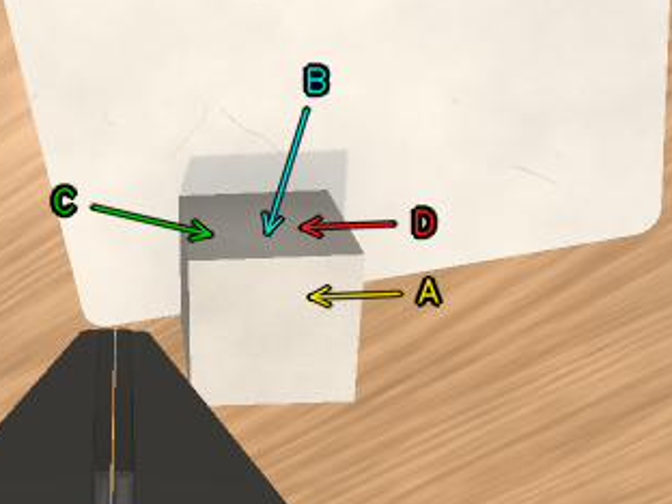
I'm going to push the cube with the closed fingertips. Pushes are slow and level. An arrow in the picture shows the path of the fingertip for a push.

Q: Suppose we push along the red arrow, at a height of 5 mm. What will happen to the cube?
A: It slides, and turns counterclockwise by about 20° (seen from above).
